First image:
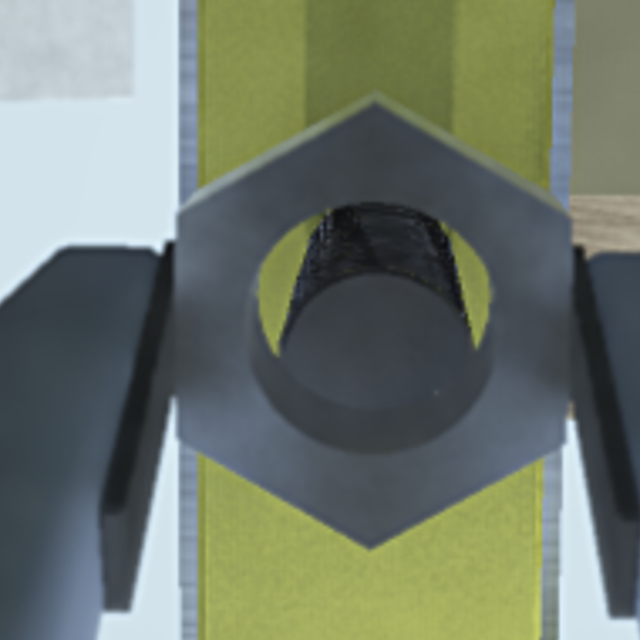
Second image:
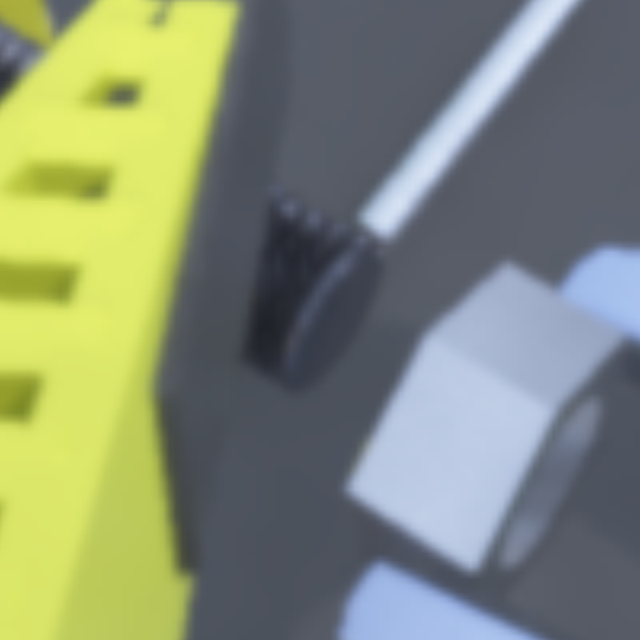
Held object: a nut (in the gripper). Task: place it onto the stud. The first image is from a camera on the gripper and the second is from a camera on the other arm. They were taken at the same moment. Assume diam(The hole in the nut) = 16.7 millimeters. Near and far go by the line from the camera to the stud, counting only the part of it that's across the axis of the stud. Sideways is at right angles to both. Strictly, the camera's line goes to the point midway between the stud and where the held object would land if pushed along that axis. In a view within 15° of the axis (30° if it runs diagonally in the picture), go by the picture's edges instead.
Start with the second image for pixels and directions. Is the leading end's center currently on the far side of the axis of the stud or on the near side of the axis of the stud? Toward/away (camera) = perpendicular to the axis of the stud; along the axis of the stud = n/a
far side
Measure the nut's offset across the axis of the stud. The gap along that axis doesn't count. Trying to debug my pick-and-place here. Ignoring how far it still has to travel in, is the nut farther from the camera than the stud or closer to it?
Farther
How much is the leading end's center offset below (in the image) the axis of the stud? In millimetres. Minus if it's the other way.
2.2
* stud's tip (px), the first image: x=377, y=366
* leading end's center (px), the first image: x=373, y=295
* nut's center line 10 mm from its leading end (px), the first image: x=373, y=320
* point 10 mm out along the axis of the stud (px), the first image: x=376, y=393
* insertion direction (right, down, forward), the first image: [0.01, -0.13, 0.99]
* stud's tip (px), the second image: x=338, y=320
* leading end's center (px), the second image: x=429, y=405
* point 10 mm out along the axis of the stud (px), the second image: x=427, y=375
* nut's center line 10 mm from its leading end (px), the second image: x=519, y=461
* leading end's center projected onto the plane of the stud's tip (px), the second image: x=344, y=353
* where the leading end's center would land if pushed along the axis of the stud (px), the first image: x=374, y=275
